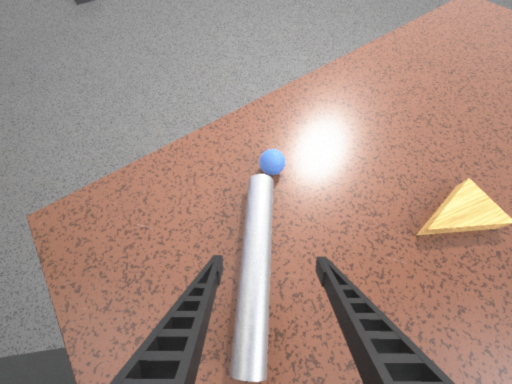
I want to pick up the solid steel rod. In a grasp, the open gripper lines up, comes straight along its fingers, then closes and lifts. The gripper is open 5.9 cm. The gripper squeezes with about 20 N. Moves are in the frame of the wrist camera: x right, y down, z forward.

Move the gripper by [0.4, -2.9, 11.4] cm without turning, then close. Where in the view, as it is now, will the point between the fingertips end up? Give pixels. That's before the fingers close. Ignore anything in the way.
[266, 205]

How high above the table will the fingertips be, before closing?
2.8 cm

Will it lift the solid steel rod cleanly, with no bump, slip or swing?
No
